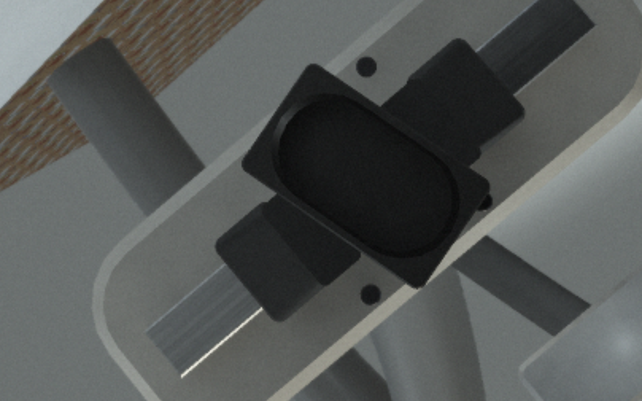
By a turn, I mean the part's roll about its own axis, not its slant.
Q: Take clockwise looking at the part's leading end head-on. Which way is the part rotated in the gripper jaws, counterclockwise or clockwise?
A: Counterclockwise
